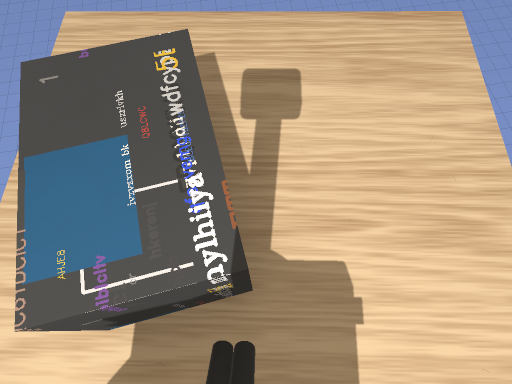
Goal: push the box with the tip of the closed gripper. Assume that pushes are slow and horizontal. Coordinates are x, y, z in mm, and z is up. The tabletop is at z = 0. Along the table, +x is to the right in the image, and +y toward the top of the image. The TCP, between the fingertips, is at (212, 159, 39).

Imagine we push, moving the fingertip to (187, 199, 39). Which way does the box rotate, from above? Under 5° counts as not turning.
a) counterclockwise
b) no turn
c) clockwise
b

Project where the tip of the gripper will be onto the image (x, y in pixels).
(176, 246)

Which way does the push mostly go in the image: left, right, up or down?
up
